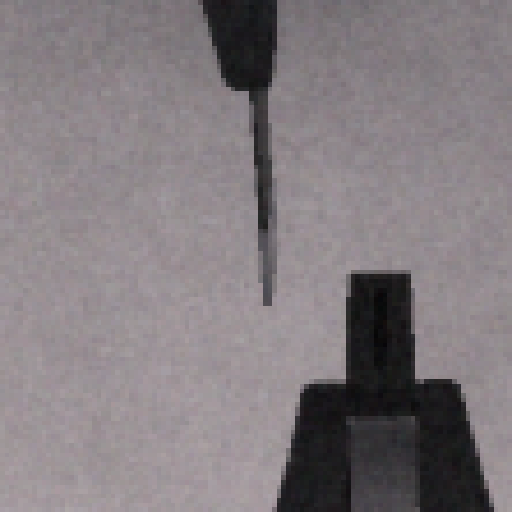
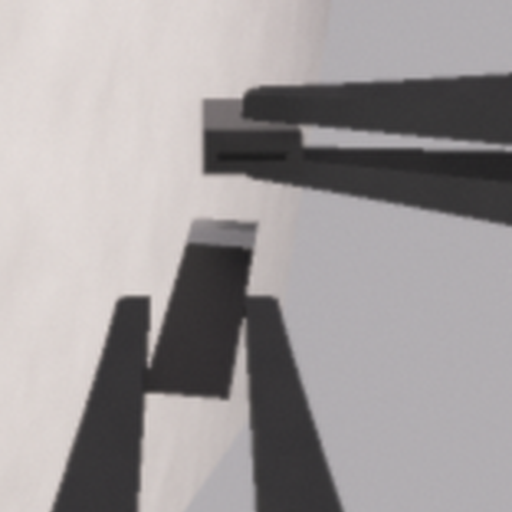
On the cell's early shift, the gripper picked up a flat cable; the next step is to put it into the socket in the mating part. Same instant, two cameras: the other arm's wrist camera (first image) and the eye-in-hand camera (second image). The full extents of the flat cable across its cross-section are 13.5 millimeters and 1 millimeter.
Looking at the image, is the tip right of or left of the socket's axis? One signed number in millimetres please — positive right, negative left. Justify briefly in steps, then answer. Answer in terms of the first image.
Tip at (271, 276), socket at (380, 326)
Gap along the axis ≈ 3.5 mm
Pushed straight in, it lands at (273, 299)
Its miss has a component of 105.3 px left
Scale that way ≈ 8.38 px/mm
Offset = 105.3 / 8.38 = 12.6 mm
Answer: -12.6
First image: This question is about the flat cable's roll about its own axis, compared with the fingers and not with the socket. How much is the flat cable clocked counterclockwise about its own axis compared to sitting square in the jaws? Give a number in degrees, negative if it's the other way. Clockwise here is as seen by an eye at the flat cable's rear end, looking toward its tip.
0
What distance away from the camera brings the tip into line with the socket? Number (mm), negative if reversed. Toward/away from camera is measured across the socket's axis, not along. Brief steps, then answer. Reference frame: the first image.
The first image: tip at (271, 276), socket at (380, 326)
The second image: tip at (225, 221), socket at (252, 157)
Let g be the gap along the axis, d the offset away from the first image's camera, and s the offset to the right in the first image
s ≈ -12.6 mm
In the first image it looks 6.2 mm out along the axis: 0.75 g + 0.66 d + 0.04 s = 6.2
In the second image it looks -7.2 mm across the axis (right is positive): -1.0 d + 0.09 s = -7.2
Solving: g = 3.6 mm, d = 6.1 mm
Answer: -6.1
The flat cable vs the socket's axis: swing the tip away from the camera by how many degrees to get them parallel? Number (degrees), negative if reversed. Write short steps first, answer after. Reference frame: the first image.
If it were straight, the flat cable would be seen about 51° from end-on
It's seen about 59° from end-on
Its rear end leans 59 - 51 = 8° farther from the camera, so its tip points closer to the camera
Answer: 8
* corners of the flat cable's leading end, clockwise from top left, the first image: (270, 248), (278, 248), (272, 306), (263, 306)
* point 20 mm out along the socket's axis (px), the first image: (377, 188)
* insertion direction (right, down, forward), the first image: [0.02, 0.80, 0.61]
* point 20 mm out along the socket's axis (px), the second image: (258, 203)
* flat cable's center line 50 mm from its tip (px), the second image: (190, 375)
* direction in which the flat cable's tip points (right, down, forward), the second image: [0.13, -0.42, 0.90]
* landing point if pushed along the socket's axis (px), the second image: (225, 213)
